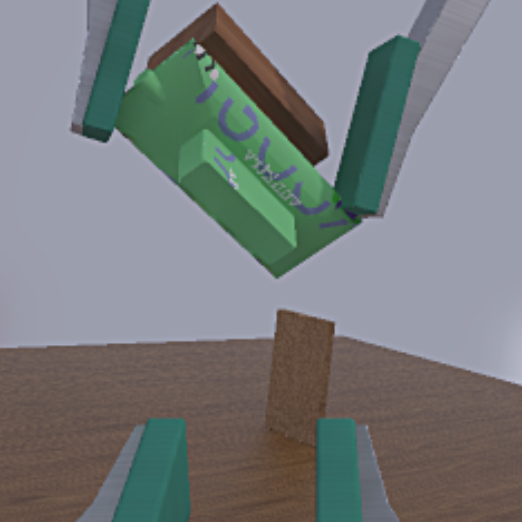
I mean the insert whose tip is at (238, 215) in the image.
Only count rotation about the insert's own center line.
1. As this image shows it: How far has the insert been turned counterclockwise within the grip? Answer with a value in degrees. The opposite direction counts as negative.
-30.2
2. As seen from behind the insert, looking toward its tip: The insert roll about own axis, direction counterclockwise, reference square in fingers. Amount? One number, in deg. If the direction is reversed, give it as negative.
30.2
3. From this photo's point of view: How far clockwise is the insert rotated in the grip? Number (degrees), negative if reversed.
30.2
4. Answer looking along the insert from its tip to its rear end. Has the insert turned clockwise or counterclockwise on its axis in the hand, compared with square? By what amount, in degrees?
Clockwise, 30.2 degrees
